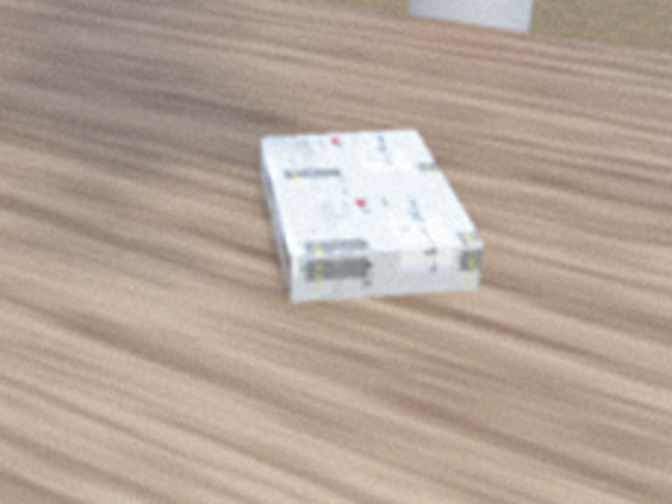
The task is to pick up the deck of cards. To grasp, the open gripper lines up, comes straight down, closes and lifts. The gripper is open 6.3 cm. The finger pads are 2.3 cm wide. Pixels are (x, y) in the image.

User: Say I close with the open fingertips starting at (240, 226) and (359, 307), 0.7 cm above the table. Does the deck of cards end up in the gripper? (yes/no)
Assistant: no
